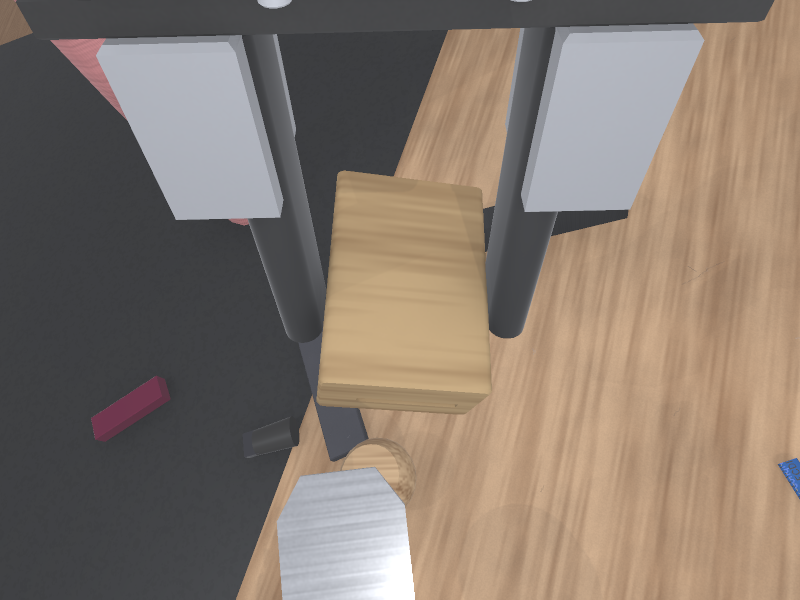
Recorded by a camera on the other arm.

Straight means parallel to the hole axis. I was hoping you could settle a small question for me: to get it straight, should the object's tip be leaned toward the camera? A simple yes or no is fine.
No
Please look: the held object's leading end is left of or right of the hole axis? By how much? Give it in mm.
left, 15 mm
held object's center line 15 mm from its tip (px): (344, 549)
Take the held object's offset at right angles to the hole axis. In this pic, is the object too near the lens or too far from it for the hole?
Too near
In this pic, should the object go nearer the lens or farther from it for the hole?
Farther
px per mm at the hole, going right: 3.7
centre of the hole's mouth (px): (406, 402)
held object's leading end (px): (337, 471)
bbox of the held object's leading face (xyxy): [300, 466, 375, 476]
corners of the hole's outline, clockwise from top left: (356, 397), (458, 404), (454, 407), (355, 401)
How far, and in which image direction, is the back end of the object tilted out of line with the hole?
8° to the right
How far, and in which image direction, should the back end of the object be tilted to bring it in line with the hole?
8° to the left
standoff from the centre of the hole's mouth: 21 mm
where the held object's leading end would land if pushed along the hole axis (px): (344, 371)
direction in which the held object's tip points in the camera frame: [-0.11, -0.98, 0.14]
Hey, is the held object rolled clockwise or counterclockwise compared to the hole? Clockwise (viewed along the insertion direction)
counterclockwise
